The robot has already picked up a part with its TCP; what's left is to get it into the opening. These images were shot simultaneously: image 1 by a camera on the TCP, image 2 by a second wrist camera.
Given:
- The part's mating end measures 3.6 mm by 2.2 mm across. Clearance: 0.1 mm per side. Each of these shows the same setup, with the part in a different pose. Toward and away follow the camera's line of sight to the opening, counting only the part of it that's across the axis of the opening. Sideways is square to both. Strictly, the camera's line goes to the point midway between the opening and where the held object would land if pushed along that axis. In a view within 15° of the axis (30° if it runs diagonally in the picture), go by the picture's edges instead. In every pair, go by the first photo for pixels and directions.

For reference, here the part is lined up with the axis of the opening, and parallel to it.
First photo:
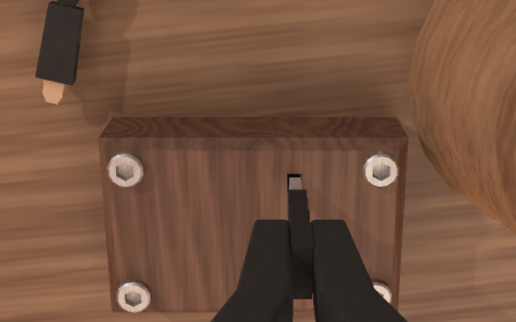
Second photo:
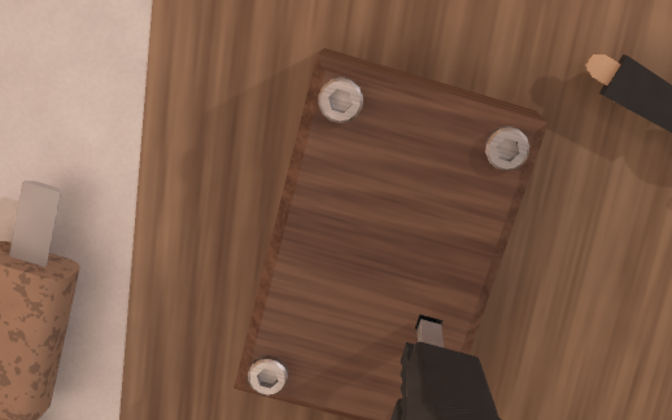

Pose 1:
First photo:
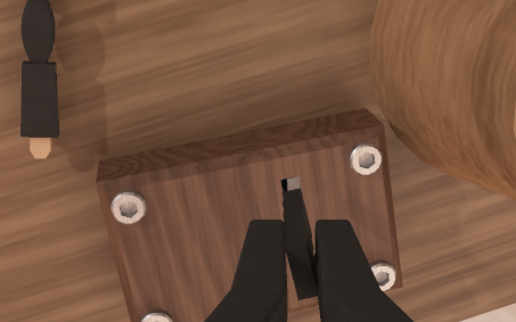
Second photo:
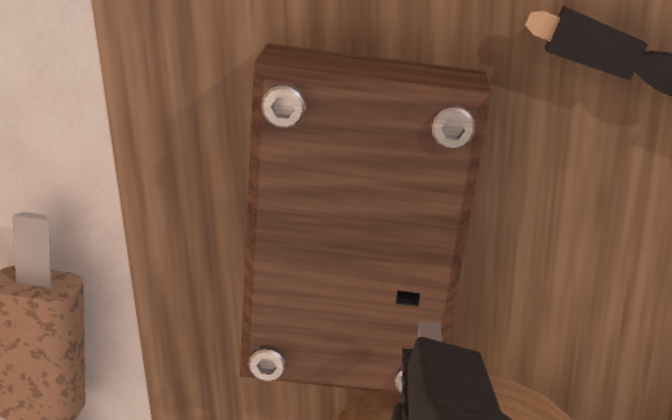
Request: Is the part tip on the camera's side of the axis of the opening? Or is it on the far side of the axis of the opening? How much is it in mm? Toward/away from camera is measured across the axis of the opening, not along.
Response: 3.5 mm to the camera's side
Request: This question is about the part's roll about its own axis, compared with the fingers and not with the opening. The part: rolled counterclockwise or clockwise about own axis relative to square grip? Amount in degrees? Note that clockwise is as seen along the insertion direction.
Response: 14 degrees counterclockwise
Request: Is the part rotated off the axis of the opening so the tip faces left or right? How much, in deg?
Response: 8 degrees right
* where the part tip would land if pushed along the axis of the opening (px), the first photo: (286, 170)
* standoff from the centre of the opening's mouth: 9.3 mm

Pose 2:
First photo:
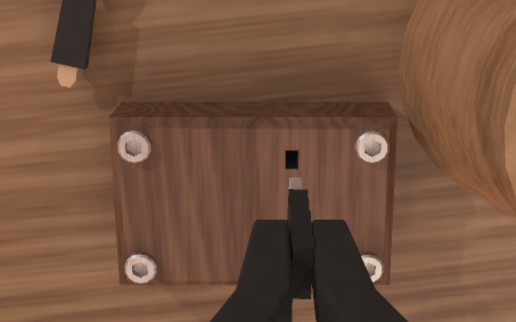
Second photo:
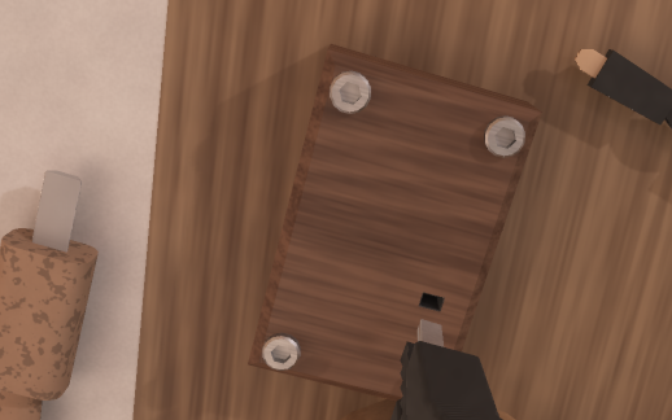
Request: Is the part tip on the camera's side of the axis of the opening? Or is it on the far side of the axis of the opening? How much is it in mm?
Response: 1.3 mm to the far side
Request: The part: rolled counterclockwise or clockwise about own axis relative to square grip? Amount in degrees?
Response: 2 degrees clockwise
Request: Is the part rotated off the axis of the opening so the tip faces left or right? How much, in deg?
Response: 0 degrees
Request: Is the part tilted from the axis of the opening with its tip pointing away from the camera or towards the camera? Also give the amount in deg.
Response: 2 degrees towards
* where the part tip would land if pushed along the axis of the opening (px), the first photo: (293, 165)
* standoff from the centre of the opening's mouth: 12.8 mm
